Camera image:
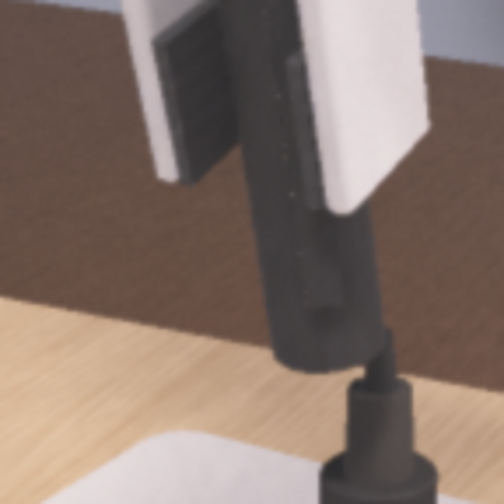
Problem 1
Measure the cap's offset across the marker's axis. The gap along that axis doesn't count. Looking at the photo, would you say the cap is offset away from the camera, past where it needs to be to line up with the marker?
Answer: No

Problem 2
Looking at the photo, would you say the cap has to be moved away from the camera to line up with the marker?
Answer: Yes

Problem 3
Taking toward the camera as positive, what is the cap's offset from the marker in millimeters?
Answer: 8.9 mm

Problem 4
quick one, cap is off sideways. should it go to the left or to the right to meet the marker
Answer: to the right

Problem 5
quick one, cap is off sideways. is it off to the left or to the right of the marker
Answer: to the left

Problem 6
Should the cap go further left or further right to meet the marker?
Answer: right

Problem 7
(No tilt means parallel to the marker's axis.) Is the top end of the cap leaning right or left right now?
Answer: Left

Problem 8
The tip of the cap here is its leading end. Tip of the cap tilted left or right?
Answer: Right

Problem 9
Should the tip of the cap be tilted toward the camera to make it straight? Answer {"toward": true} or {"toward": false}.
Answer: {"toward": true}
